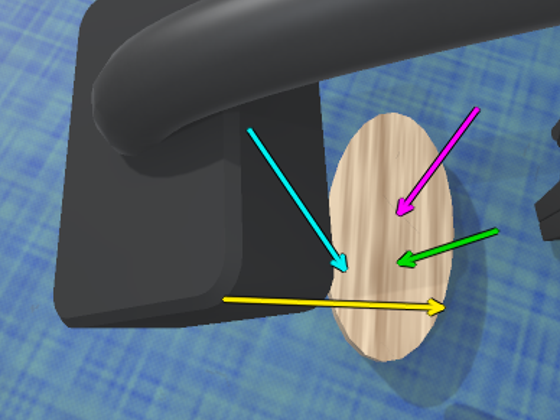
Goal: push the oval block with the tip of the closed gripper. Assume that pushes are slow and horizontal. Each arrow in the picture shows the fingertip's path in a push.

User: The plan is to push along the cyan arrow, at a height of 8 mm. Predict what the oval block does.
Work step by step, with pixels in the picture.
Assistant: The push goes from [249, 130] to [344, 268].
In the picture, it goes mostly down.
The center of mass is at [386, 231].
The push's line passes left of the center of mass.
Pushing down, left of the center of mass, turns it counterclockwise.
Answer: It slides, and turns counterclockwise by about 25° (seen from above).
